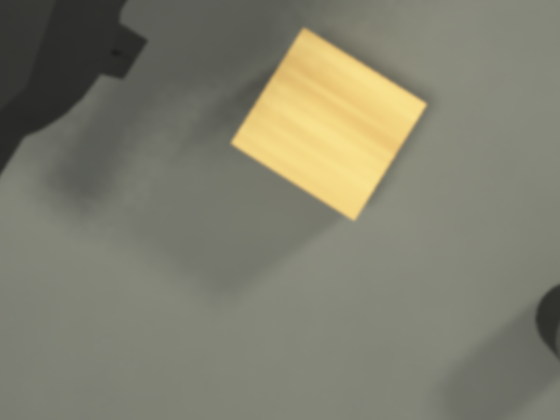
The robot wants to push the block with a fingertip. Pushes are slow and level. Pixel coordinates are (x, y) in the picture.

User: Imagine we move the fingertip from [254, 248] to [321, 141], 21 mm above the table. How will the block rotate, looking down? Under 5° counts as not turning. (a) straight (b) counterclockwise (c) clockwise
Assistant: a
